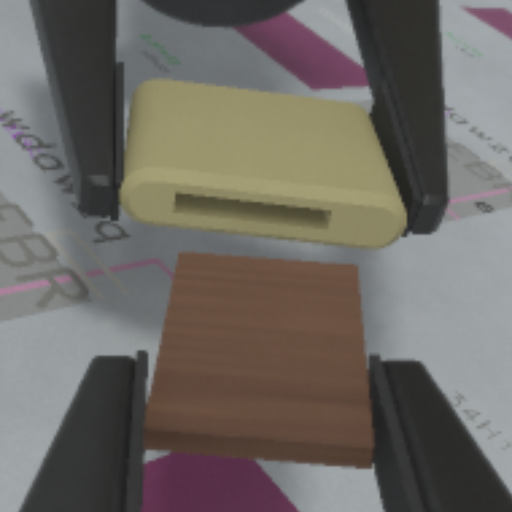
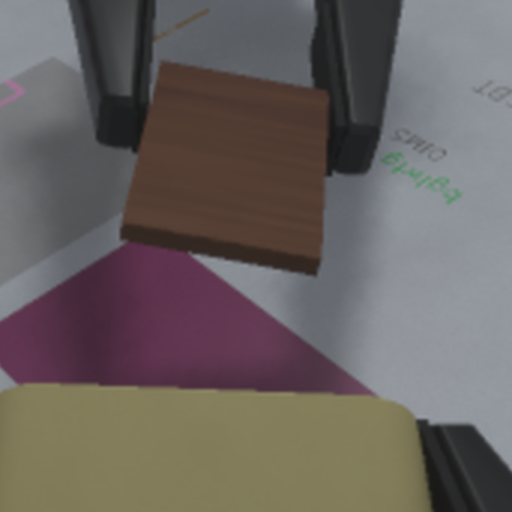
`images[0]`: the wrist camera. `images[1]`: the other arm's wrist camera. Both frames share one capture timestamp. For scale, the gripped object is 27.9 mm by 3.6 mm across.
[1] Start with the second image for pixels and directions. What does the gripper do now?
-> Tilt the gripped object's tail end 6° to the left, pivoting on its leading end. Twist it 6° clockwise, as seen from its tail end. Shift the gripped object 4 mm further from the camera. Then push it straight in.
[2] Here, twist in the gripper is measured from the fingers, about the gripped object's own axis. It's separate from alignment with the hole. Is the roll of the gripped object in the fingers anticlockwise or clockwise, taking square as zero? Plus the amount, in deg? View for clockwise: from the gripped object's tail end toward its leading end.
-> 0°
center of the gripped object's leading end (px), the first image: (267, 267)
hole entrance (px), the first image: (252, 211)
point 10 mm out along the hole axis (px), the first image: (255, 240)
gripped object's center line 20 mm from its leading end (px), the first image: (262, 345)
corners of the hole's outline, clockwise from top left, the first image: (175, 192), (331, 210), (327, 230), (172, 212)
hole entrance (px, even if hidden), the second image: (220, 410)
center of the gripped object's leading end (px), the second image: (219, 250)
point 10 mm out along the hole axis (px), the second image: (220, 349)
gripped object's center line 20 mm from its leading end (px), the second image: (232, 160)
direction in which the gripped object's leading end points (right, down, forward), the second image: [-0.13, 0.63, -0.76]
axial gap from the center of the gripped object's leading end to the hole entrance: 24 mm
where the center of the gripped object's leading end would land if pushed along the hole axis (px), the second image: (220, 388)
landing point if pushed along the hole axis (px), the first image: (257, 191)
